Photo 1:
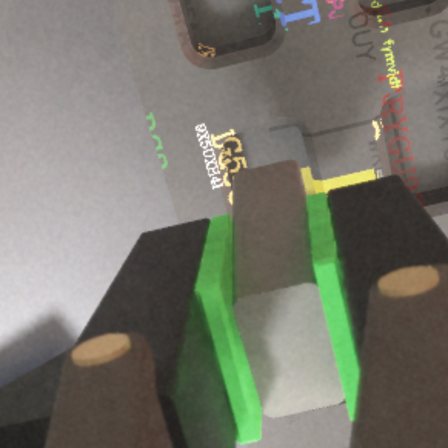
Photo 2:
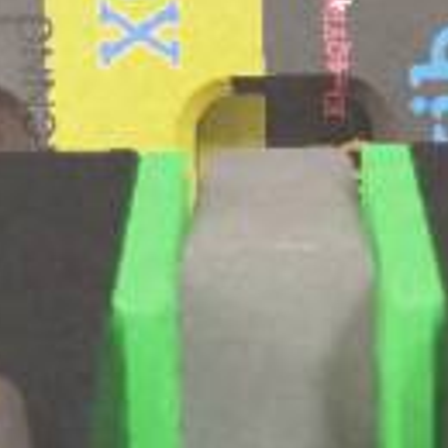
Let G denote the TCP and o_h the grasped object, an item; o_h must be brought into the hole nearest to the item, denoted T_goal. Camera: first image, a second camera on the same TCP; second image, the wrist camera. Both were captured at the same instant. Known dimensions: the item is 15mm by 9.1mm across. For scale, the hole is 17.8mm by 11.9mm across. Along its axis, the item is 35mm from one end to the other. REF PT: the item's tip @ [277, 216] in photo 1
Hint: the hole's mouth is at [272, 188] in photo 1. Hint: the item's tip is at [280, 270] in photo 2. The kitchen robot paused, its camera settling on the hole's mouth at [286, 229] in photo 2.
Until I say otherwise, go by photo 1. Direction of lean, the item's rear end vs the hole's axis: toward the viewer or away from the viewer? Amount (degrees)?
0 degrees

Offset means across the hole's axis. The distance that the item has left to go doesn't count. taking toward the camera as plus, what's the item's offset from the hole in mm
+0.6 mm

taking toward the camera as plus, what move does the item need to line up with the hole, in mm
-0.6 mm

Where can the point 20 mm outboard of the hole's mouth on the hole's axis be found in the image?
[277, 247]

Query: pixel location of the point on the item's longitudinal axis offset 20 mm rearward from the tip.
[283, 284]

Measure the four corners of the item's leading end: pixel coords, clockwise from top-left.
[230, 173], [297, 157], [321, 257], [257, 272]

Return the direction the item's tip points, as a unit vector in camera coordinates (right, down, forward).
[-0.03, -0.46, 0.89]

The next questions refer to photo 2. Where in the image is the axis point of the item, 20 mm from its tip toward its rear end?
[279, 338]

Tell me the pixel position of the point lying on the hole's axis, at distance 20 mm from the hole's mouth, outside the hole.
[288, 285]

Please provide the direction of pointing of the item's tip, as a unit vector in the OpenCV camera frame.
[0.02, -0.20, 0.98]

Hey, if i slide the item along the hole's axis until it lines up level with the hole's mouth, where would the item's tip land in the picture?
[280, 238]

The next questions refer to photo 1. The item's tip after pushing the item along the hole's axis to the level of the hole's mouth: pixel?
[274, 184]
